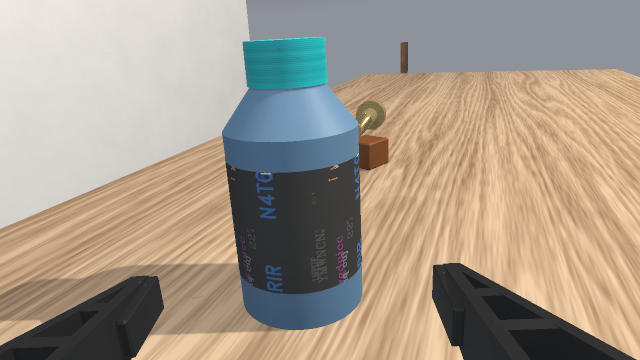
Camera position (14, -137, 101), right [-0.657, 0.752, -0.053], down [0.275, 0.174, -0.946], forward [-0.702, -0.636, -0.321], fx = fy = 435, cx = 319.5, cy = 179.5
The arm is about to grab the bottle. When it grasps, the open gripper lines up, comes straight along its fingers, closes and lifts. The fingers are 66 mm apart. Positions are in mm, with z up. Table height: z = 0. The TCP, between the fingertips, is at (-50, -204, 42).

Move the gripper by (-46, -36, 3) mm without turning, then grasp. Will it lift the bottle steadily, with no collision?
Yes

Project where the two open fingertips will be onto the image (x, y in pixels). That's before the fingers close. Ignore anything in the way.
(222, 196) and (401, 188)

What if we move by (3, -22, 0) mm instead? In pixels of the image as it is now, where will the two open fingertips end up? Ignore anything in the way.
(111, 269) and (353, 259)

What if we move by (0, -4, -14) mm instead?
(163, 333) and (416, 324)

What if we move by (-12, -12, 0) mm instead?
(179, 258) and (414, 248)
